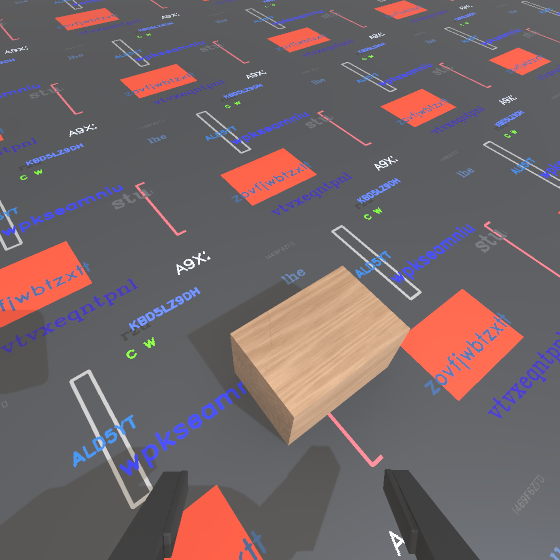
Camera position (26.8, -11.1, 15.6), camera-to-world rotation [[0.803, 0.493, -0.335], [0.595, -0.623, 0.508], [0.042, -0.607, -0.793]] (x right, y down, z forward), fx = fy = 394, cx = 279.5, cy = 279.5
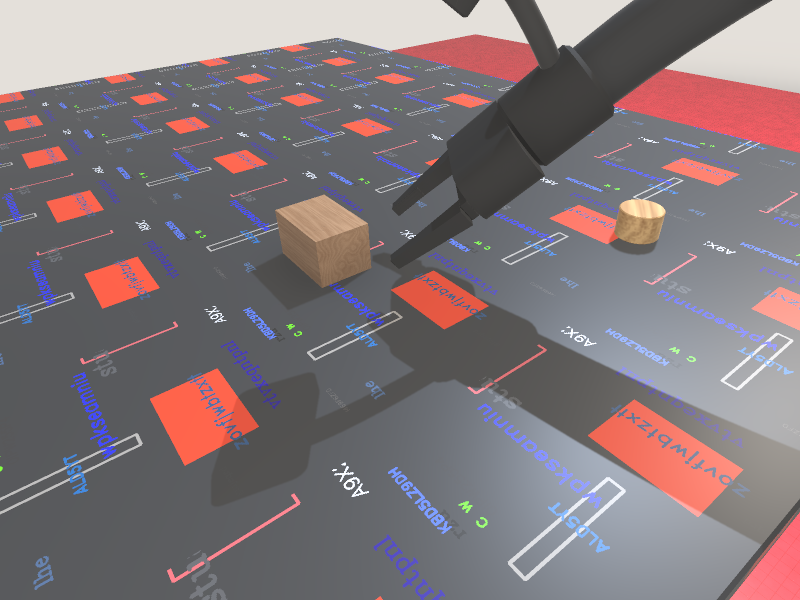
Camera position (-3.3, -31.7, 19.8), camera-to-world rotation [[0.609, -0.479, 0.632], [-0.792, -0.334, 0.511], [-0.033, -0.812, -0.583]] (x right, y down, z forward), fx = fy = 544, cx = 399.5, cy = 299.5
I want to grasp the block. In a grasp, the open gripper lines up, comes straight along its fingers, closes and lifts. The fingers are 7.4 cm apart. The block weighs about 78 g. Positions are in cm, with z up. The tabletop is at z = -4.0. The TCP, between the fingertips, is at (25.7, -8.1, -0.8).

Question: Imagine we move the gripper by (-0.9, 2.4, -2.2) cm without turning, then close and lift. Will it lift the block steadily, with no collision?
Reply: No.

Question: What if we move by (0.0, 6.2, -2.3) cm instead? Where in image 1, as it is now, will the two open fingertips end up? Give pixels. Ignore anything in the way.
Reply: (283, 380) and (428, 381)

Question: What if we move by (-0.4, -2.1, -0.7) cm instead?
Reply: (143, 527) and (344, 524)

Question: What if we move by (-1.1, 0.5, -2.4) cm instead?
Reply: (185, 465) and (352, 464)
